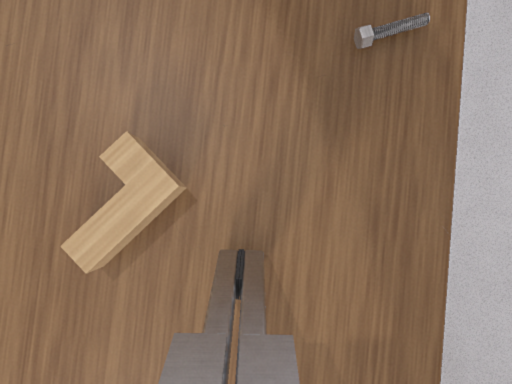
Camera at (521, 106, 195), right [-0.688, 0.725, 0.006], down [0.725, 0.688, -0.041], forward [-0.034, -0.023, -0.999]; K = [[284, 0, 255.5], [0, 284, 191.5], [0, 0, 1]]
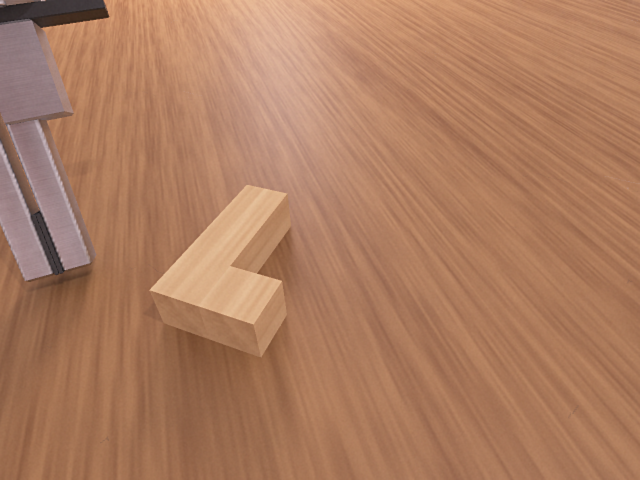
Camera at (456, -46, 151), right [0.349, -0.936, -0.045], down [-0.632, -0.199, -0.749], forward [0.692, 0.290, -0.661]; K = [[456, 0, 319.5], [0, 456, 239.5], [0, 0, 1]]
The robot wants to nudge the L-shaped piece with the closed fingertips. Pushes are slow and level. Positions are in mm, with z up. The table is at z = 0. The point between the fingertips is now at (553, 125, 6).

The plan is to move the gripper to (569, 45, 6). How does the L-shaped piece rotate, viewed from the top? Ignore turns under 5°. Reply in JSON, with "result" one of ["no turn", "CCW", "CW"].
{"result": "CCW"}
